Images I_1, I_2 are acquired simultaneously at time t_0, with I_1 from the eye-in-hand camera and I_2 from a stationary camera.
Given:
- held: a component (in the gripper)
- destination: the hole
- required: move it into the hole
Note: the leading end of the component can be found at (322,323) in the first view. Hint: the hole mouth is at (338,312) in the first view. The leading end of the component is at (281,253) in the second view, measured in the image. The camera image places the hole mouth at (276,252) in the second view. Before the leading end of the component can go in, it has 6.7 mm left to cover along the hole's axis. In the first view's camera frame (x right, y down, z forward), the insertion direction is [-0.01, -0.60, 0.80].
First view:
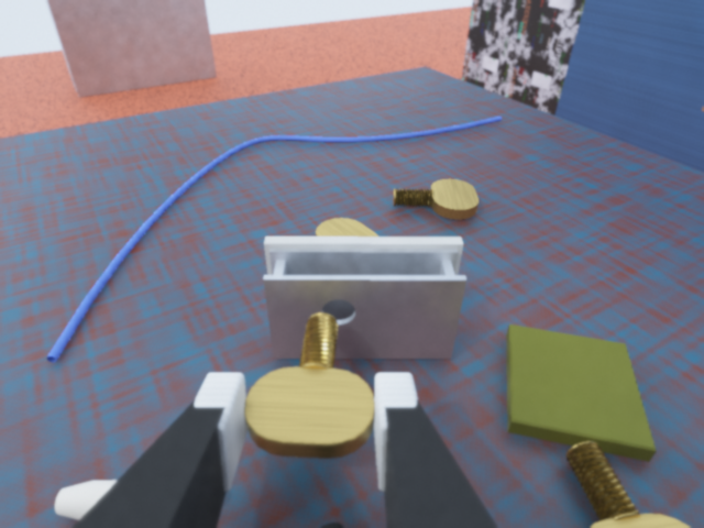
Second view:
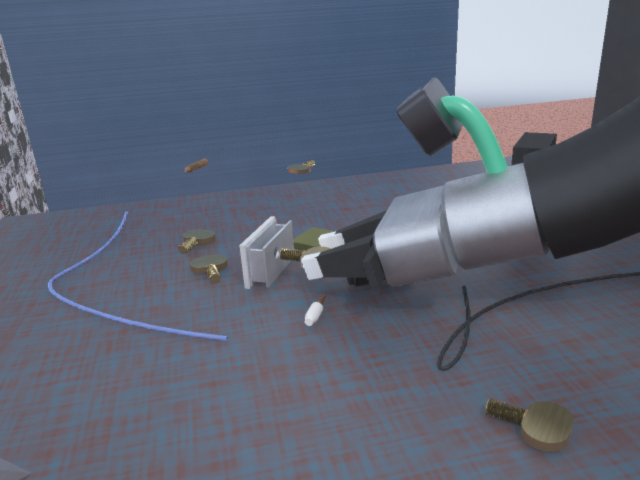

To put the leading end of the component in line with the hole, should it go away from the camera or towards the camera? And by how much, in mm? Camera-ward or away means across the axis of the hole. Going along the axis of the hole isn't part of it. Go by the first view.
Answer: away, 1.0 mm
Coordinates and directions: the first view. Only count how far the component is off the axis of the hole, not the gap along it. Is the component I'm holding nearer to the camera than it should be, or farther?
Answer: It's nearer than it should be.
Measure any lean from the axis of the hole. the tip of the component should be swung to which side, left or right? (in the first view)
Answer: left
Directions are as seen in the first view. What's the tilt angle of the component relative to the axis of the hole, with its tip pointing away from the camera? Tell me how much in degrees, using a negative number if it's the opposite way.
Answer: 0
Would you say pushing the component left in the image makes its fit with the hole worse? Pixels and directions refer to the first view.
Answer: Yes
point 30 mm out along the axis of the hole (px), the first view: (336,386)
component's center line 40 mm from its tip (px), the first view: (306,437)
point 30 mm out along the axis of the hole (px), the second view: (310,255)
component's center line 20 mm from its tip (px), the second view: (303,256)
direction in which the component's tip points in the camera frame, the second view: [-0.93, -0.10, 0.34]
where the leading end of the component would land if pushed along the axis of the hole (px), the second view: (274,253)
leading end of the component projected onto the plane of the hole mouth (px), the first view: (323,309)
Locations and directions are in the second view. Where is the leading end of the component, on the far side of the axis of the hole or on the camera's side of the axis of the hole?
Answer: camera's side
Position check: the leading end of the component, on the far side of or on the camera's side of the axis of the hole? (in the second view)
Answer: camera's side
